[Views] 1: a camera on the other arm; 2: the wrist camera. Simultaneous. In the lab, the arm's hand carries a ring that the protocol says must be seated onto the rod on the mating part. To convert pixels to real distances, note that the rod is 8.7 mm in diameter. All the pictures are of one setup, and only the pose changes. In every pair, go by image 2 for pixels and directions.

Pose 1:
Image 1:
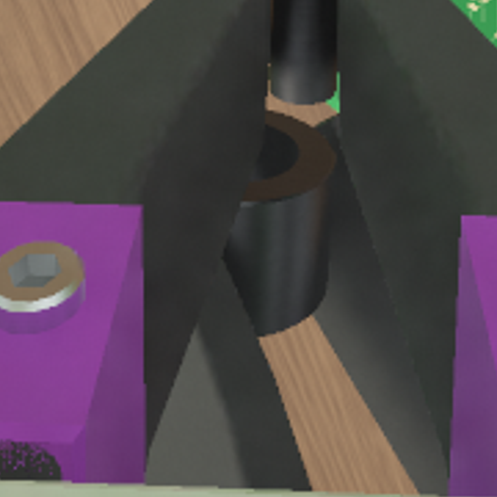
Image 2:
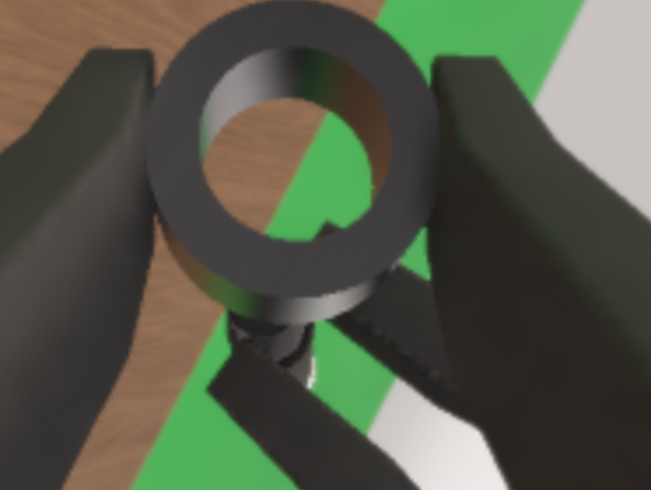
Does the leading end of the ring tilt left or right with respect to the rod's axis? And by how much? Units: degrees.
4° left
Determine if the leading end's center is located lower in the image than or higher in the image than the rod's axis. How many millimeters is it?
9.4 mm higher
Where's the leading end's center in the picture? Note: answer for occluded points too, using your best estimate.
(286, 182)
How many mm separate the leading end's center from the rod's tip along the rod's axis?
10.4 mm

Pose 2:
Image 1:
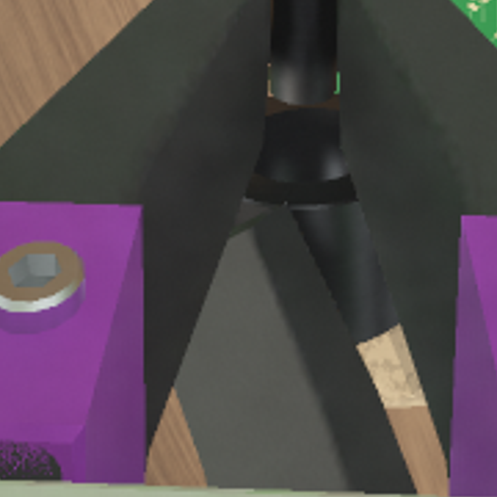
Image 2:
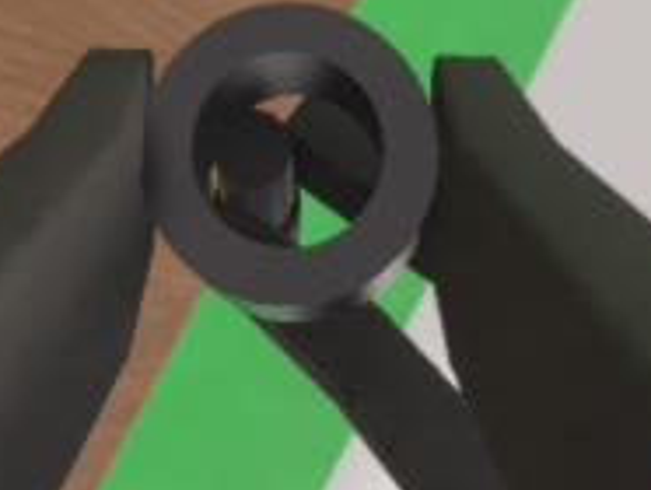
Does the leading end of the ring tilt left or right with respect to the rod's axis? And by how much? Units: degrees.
3° right
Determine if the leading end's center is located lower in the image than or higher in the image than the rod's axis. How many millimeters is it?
4.4 mm lower
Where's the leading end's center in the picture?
(296, 180)
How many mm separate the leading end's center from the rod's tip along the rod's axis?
3.9 mm

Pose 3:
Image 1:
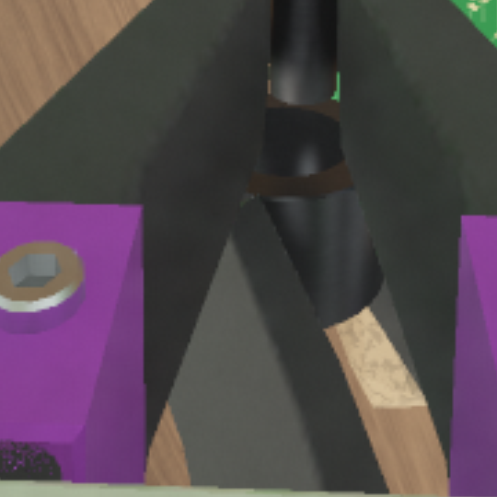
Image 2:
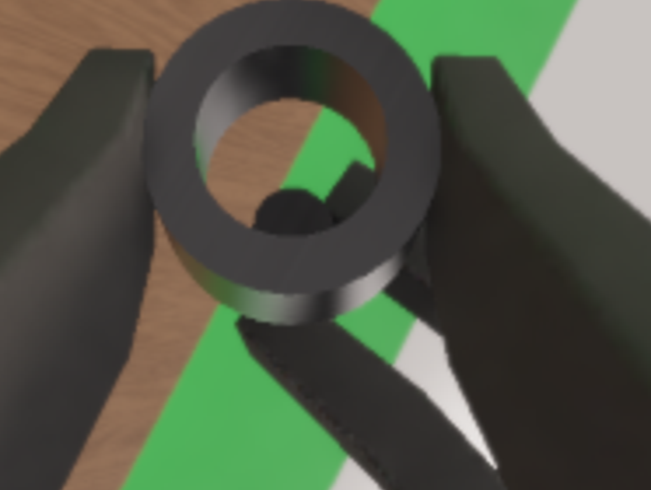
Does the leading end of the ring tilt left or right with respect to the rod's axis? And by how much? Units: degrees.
0°
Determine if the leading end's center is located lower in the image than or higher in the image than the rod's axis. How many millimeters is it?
2.8 mm higher
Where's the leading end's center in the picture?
(291, 183)
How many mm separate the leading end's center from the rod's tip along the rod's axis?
8.0 mm

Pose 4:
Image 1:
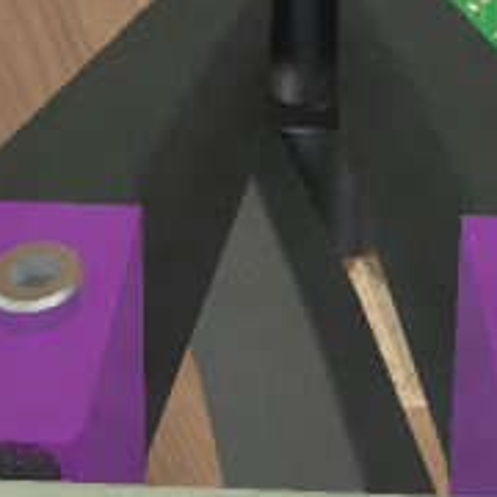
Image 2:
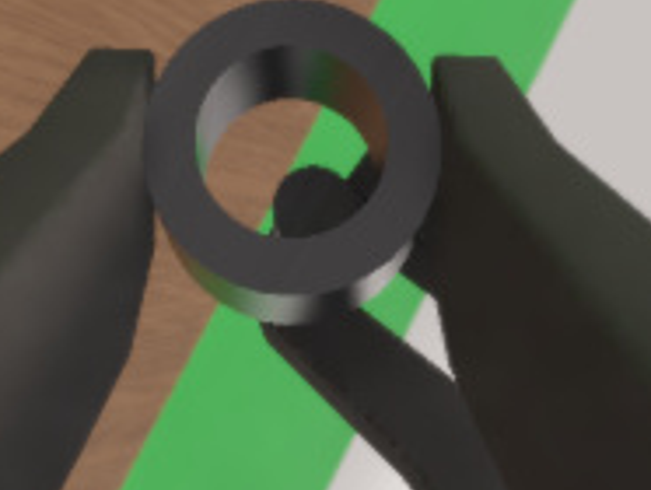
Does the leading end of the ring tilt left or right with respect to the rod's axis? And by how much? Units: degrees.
0°
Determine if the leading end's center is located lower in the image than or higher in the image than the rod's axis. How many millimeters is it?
2.4 mm higher
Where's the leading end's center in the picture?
(290, 183)
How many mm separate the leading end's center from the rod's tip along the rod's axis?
0.1 mm

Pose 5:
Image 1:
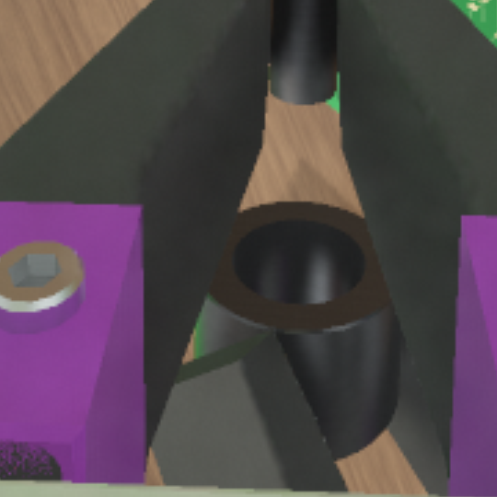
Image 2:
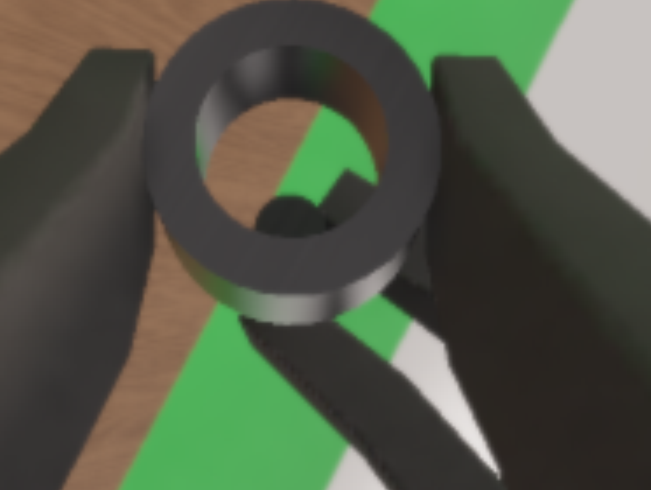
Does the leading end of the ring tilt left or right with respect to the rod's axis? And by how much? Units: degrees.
0°
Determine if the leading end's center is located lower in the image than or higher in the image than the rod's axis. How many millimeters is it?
0.0 mm
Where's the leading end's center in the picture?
(290, 183)
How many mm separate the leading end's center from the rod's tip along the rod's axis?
23.7 mm
